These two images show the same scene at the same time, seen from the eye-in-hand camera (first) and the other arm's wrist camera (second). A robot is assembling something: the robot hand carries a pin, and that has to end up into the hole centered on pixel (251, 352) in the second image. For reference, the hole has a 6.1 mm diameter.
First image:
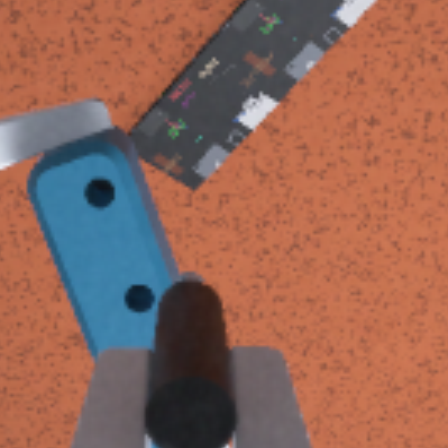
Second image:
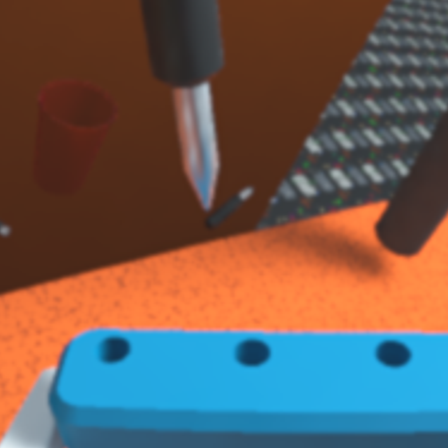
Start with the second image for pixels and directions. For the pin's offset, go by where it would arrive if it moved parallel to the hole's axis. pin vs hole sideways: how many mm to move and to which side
6.0 mm, right
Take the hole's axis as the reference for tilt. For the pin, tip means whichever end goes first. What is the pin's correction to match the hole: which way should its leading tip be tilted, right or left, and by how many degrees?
Left, 4 degrees
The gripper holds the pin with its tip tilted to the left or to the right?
The tip is tilted to the right.
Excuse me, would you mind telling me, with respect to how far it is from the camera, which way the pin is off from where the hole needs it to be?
Too far from the camera
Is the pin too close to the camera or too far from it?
Too far
